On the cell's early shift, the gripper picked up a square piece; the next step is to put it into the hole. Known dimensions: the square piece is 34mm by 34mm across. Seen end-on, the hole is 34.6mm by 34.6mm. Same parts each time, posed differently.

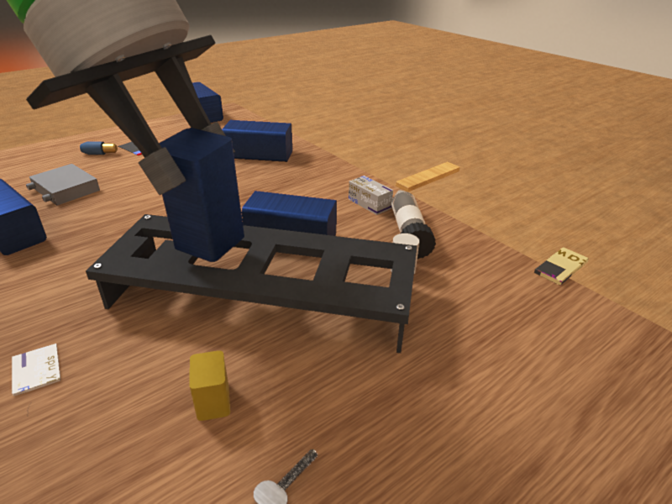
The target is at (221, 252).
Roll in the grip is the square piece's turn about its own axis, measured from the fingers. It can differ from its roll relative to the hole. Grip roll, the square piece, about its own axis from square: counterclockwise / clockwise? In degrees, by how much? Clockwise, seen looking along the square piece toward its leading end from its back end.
clockwise, 1°
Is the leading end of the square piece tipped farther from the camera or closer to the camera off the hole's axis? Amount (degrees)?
farther, 3°
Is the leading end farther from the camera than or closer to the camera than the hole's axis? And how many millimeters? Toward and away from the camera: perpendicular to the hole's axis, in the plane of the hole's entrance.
closer, 5.0 mm
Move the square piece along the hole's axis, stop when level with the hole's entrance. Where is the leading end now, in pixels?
(212, 257)
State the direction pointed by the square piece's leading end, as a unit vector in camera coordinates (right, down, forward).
[0.00, 0.79, 0.61]
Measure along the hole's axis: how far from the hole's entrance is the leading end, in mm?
12.7 mm

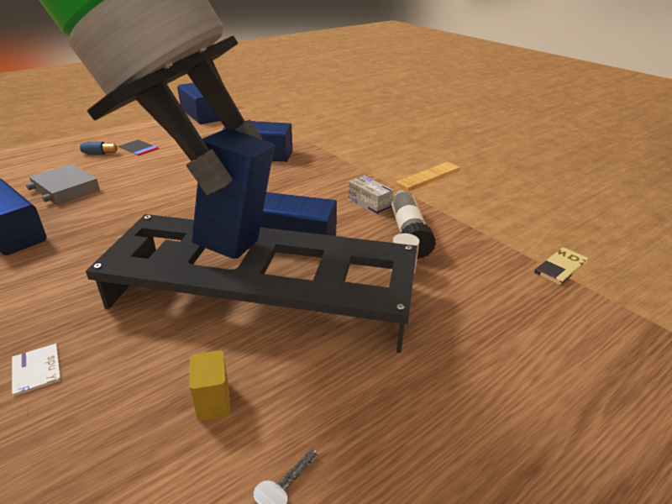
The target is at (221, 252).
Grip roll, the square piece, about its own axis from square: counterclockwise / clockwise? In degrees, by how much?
clockwise, 1°
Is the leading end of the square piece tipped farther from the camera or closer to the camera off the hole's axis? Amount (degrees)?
0°
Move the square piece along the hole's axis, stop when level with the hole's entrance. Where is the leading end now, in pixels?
(227, 252)
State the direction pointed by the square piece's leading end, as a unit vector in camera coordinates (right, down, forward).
[-0.23, 0.84, 0.50]
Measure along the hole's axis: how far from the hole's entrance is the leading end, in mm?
9.5 mm

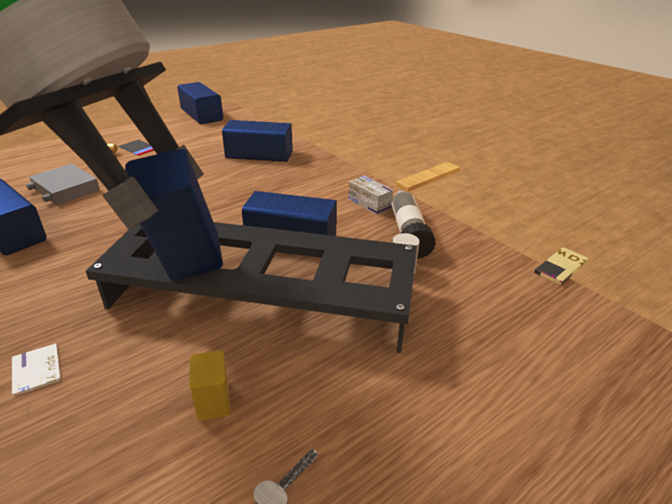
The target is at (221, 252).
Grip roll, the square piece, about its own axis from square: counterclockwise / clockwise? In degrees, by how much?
counterclockwise, 26°
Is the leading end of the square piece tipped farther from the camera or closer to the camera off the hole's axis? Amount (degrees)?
farther, 14°
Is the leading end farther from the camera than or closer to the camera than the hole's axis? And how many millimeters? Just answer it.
closer, 9.9 mm
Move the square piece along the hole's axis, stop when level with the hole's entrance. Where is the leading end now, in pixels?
(196, 264)
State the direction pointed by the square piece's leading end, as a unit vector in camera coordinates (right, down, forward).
[0.07, 0.64, 0.77]
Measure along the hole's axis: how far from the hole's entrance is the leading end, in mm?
7.7 mm

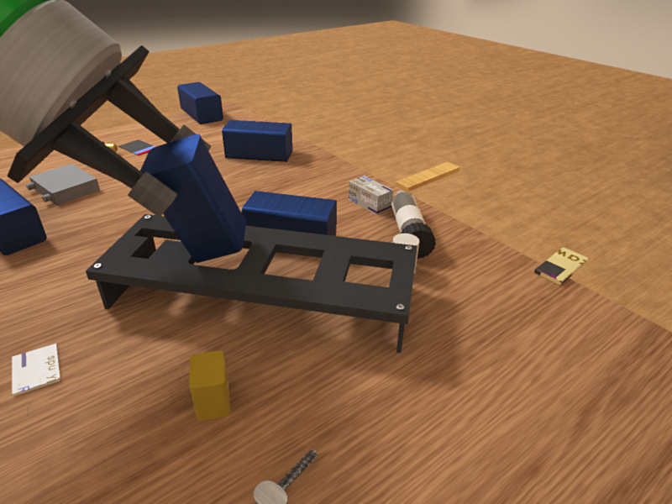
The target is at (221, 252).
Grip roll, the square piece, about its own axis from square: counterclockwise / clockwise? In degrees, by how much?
counterclockwise, 16°
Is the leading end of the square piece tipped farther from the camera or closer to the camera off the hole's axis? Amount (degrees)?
farther, 3°
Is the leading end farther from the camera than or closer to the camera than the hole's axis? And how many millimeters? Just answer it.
farther, 1.9 mm
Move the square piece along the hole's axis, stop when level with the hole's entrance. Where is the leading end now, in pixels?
(222, 250)
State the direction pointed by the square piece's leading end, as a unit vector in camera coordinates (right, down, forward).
[0.28, 0.71, 0.64]
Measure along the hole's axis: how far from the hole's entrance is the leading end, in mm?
7.8 mm

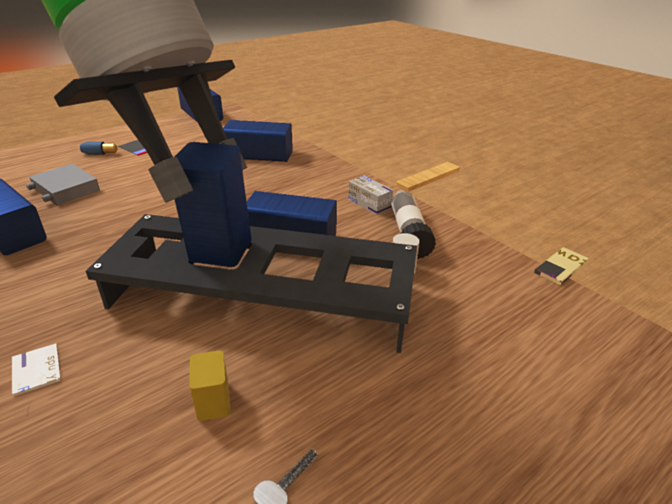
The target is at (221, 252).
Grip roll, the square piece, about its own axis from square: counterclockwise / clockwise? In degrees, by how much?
counterclockwise, 16°
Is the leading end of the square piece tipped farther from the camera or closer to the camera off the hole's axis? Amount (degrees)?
farther, 3°
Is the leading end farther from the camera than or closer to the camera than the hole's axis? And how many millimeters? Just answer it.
closer, 0.2 mm
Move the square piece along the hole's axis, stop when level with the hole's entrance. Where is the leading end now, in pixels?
(221, 252)
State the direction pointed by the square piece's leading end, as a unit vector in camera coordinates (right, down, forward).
[0.00, 0.79, 0.61]
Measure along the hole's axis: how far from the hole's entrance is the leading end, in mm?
2.6 mm

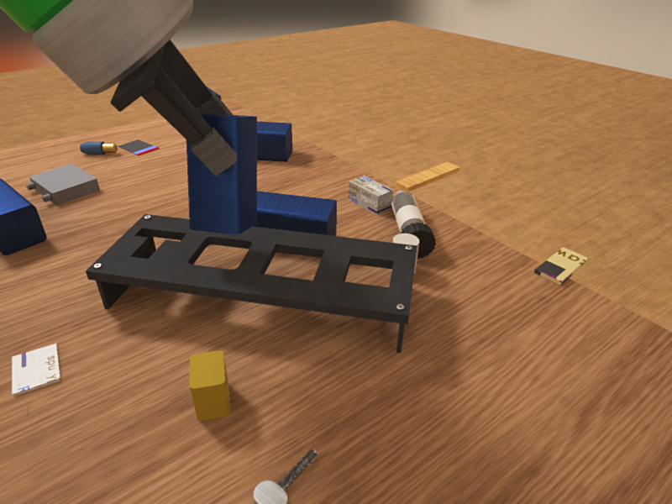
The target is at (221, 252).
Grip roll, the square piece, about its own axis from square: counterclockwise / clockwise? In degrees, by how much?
clockwise, 24°
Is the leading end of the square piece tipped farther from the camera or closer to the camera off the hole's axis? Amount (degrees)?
closer, 16°
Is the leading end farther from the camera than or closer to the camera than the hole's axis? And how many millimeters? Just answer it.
closer, 4.4 mm
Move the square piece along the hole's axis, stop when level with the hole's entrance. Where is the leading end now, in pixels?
(228, 254)
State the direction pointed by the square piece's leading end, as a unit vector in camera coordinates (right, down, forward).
[-0.05, 0.96, 0.29]
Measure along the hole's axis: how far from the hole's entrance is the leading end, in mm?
22.7 mm

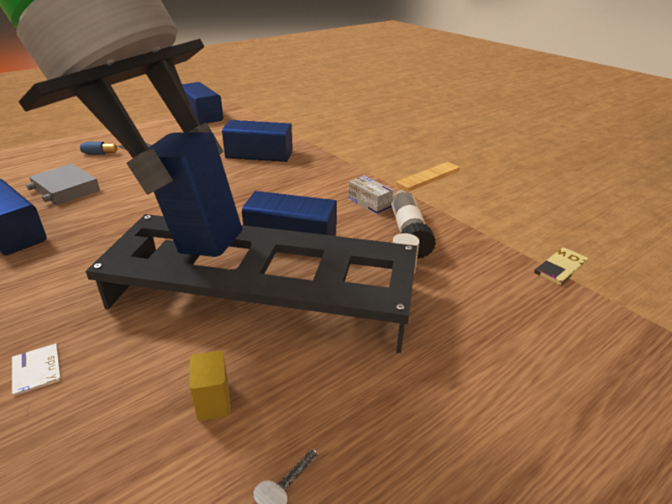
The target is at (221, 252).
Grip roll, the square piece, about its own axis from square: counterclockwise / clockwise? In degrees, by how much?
counterclockwise, 6°
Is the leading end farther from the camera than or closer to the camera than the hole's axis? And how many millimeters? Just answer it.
farther, 2.6 mm
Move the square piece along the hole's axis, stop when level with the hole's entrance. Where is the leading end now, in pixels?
(212, 251)
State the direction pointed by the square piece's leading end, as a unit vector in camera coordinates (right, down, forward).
[0.15, 0.81, 0.57]
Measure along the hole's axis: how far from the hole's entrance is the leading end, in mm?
8.9 mm

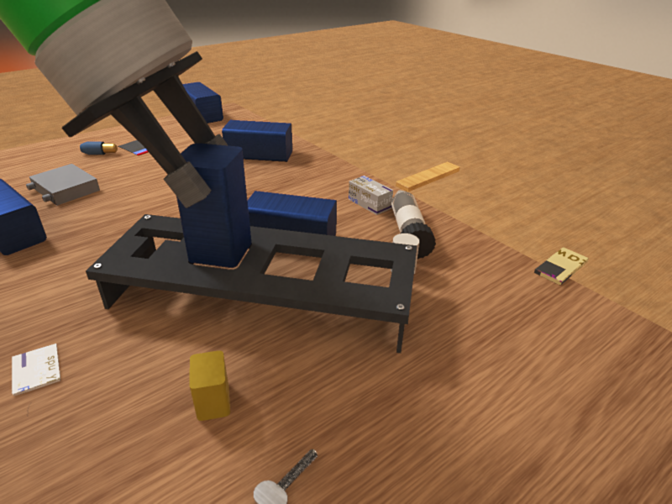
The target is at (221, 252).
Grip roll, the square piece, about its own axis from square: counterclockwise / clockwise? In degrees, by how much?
0°
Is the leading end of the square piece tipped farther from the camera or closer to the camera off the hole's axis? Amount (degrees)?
0°
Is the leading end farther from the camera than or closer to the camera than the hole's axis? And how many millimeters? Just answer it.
0.0 mm
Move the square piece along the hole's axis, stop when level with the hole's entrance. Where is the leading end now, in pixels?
(221, 252)
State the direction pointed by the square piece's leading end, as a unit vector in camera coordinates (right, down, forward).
[-0.01, 0.83, 0.56]
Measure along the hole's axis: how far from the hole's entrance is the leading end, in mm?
0.9 mm
